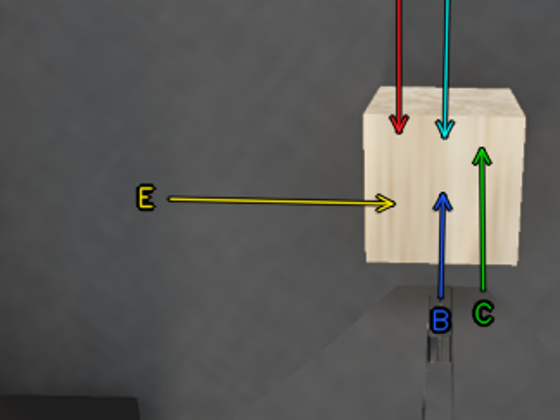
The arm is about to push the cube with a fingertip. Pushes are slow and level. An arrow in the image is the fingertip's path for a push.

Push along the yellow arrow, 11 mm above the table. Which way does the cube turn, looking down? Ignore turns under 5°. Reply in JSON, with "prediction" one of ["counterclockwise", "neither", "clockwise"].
{"prediction": "counterclockwise"}
